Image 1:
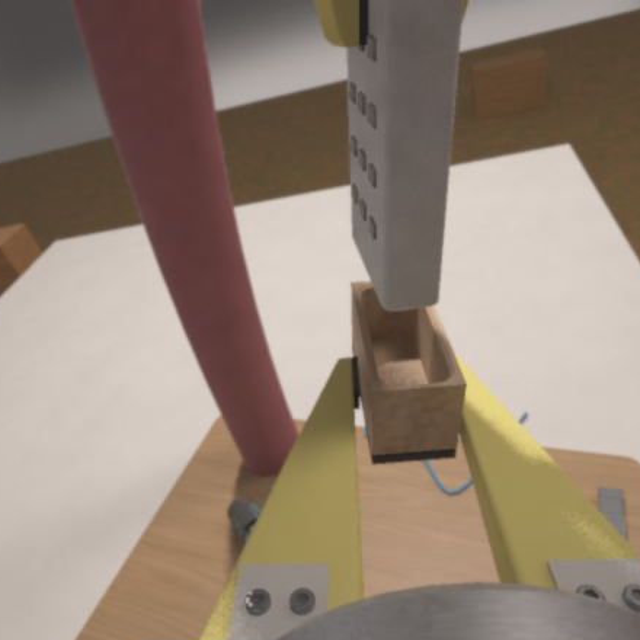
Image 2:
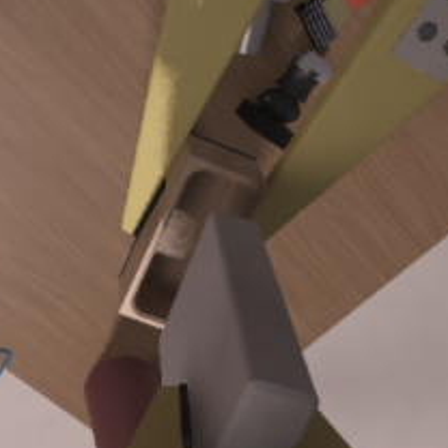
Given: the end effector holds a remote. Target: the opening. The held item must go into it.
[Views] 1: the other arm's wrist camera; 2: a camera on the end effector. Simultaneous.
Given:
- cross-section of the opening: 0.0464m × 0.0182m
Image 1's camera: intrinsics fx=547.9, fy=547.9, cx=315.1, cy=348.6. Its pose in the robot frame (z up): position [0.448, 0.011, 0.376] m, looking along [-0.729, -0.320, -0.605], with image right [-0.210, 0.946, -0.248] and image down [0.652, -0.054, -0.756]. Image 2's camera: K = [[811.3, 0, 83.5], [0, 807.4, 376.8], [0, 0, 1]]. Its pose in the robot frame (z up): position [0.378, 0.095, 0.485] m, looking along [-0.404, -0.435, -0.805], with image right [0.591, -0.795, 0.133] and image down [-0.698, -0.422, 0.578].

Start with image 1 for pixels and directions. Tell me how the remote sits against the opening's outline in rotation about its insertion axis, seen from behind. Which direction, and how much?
Counterclockwise, 4 degrees
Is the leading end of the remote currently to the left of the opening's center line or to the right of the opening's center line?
Left
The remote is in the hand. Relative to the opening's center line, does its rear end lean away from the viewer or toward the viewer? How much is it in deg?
Away, 1°
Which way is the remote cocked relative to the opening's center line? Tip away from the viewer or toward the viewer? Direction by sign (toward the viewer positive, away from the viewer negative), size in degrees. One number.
+1
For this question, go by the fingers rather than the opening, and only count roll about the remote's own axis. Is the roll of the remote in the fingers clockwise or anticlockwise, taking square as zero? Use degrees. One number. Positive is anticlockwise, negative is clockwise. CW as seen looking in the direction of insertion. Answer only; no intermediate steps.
-20
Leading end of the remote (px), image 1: (390, 269)
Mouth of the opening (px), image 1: (401, 326)
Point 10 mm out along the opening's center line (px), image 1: (402, 296)
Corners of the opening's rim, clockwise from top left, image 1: (359, 285), (417, 281), (454, 378), (381, 384)
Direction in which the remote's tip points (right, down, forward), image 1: [0.07, 0.80, 0.60]
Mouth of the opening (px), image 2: (189, 252)
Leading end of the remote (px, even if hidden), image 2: (206, 284)
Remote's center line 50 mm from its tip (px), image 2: (224, 388)
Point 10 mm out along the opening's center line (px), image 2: (192, 266)
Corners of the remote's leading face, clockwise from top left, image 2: (213, 212), (254, 224), (199, 350), (162, 339)
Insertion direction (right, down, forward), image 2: [0.05, -0.52, 0.85]
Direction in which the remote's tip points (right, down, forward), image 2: [0.05, -0.54, 0.84]
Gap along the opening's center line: 18.8 mm
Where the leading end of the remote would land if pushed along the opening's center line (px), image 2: (200, 257)
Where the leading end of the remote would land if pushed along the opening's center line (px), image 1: (388, 327)
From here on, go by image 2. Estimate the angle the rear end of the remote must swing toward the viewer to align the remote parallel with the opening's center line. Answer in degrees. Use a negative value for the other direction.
+1
